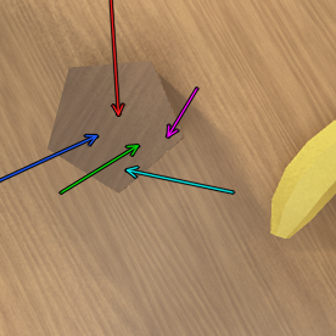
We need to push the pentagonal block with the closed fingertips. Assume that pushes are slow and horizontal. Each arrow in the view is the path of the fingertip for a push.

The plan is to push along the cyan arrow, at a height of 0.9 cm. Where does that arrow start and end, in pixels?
From (232, 192) to (127, 170)

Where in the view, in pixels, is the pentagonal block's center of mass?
(119, 122)

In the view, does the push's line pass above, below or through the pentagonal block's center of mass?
Below it

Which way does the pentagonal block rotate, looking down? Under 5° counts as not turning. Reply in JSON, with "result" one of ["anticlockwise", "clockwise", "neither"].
{"result": "clockwise"}
